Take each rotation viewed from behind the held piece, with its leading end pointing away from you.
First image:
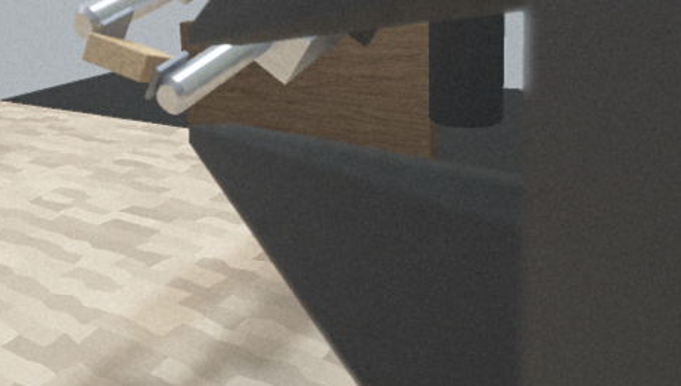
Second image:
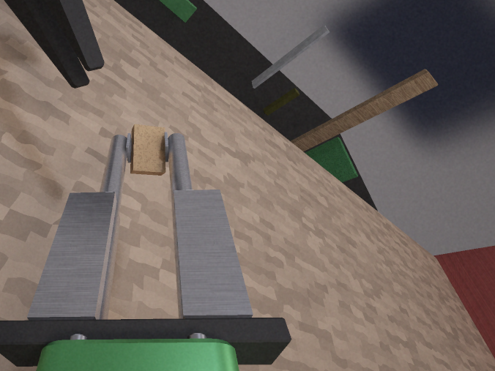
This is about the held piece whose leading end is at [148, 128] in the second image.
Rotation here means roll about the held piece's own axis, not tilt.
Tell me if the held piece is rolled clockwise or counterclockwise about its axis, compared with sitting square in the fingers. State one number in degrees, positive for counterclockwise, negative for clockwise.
-18
